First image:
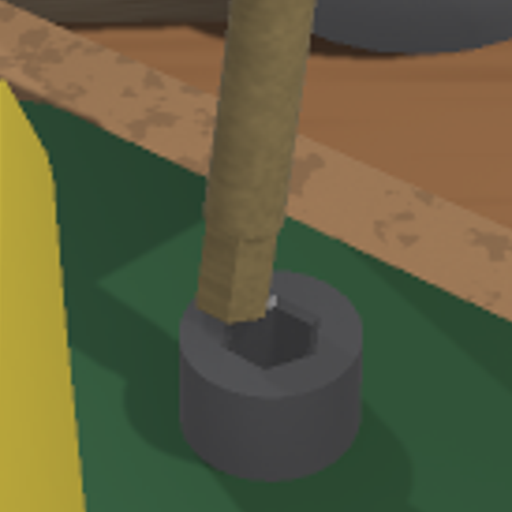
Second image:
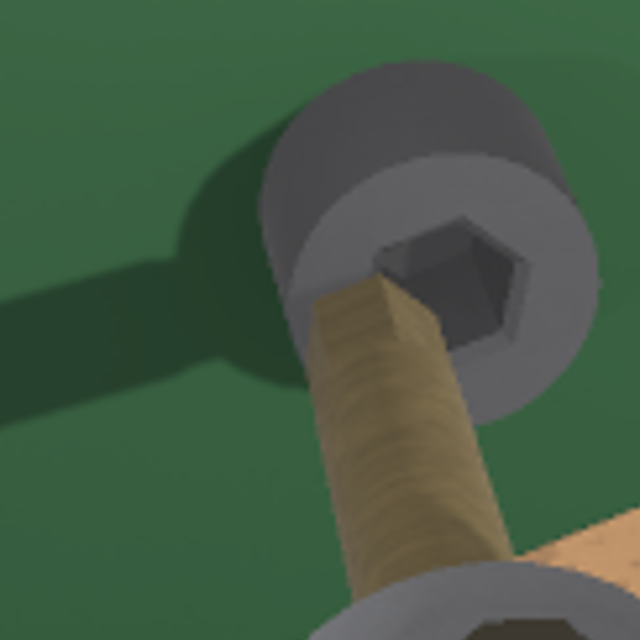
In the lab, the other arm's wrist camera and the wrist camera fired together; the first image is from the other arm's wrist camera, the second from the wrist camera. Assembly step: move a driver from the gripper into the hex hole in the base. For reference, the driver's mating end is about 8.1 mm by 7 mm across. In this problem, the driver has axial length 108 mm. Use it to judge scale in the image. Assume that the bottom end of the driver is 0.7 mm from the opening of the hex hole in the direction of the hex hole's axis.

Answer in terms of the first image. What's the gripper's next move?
Swing the driver's tail end 7° left and 9° to the near side, pivoting on its tip. Move the driver 3.9 mm right and 2.9 mm to the near side. Then guide it straight in.
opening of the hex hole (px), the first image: (271, 331)
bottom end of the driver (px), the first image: (231, 305)
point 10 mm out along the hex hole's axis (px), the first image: (271, 251)
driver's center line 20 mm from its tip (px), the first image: (256, 125)
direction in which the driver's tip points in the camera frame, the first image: [-0.13, 0.95, 0.28]
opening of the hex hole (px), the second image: (446, 299)
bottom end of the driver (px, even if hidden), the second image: (369, 338)
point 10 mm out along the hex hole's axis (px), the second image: (482, 397)
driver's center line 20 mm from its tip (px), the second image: (409, 488)
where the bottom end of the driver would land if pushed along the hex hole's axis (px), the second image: (367, 331)
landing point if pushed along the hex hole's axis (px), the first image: (231, 311)

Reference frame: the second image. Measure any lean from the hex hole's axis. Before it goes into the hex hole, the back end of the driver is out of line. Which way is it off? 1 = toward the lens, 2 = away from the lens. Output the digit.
1

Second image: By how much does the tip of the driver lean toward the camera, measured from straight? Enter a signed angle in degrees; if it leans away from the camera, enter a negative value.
-11°
